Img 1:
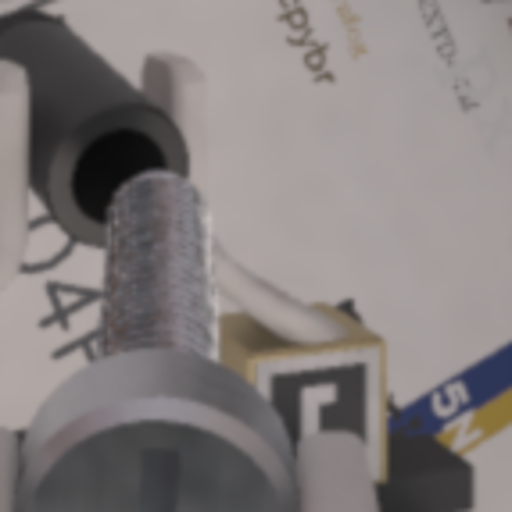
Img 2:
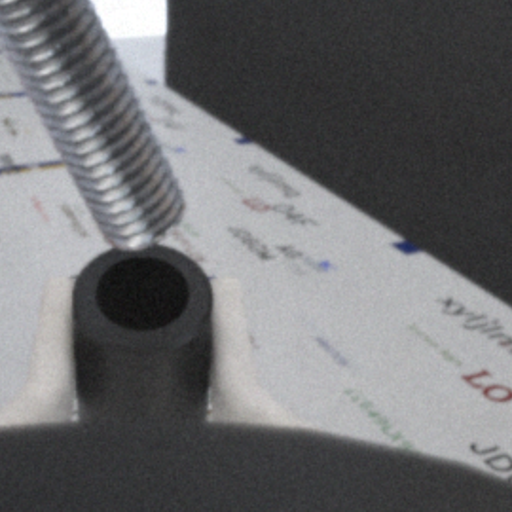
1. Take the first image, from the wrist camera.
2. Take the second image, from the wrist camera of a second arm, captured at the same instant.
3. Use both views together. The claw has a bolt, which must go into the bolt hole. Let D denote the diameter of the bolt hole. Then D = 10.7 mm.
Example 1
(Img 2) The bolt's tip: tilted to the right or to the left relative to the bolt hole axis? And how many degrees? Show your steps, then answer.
Tip at (144, 216)
20 mm back along its center line: (71, 70)
If it were straight, that would be at (144, 56)
The difference has a component of 73.6 px to the left
At about 10.24 px/mm, that's 73.6 / 10.24 = 7.2 mm
Its rear end leans asin(7.2 / 20) = 21° that way, so its tip points to the right
Answer: right, 21°

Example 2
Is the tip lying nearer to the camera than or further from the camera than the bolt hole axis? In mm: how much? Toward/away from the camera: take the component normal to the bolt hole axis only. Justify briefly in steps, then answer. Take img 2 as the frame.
Img 2: tip at (144, 216), bolt hole at (142, 291)
Img 1: tip at (159, 217), bolt hole at (119, 177)
Let g be the gap along the axis, d the offset away from img 2's camera, and s the offset to the right in img 2
s ≈ 0.2 mm
In img 2 it looks 7.5 mm out along the axis: 0.68 g + 0.73 d = 7.5
In img 1 it looks 5.4 mm out along the axis: 0.49 g - 0.65 d + 0.59 s = 5.4
Solving: g = 10.9 mm, d = 0.1 mm
Answer: further, 0.1 mm
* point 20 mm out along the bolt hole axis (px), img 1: (192, 257)
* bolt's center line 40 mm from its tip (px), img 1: (157, 447)
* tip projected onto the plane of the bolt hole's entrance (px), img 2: (144, 291)
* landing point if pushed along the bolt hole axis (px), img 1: (121, 176)
